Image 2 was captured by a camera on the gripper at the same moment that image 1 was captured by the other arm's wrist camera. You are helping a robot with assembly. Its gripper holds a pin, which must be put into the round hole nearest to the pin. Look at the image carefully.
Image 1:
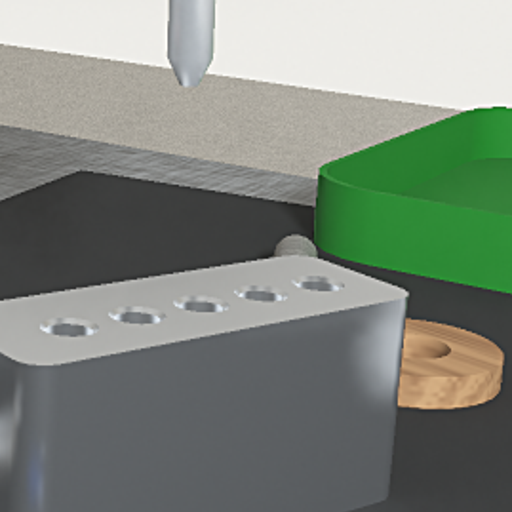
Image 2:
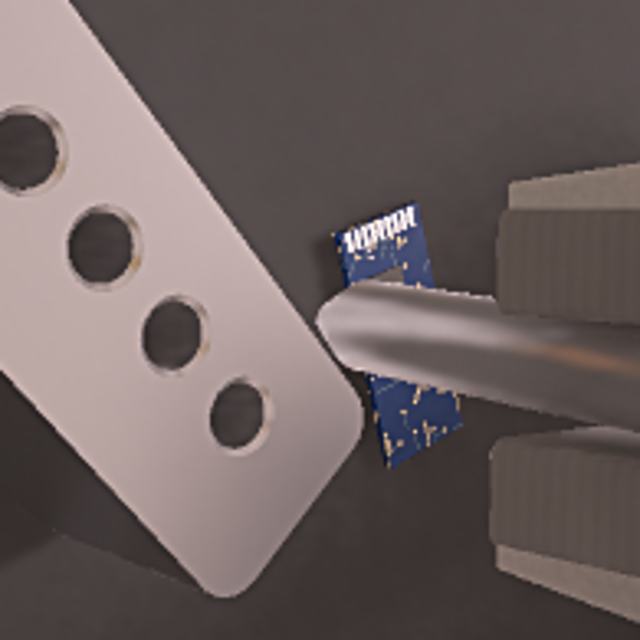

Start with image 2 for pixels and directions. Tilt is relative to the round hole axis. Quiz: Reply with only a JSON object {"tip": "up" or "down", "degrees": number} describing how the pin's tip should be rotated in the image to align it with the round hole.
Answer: {"tip": "down", "degrees": 2}
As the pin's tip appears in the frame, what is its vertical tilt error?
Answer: Tip tilted up
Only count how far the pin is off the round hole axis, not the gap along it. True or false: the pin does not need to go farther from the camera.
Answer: True
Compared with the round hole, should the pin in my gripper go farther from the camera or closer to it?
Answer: It should go closer to the camera.
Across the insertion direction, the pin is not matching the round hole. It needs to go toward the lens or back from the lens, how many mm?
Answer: Toward the lens, 1 mm.
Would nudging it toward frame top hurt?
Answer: No
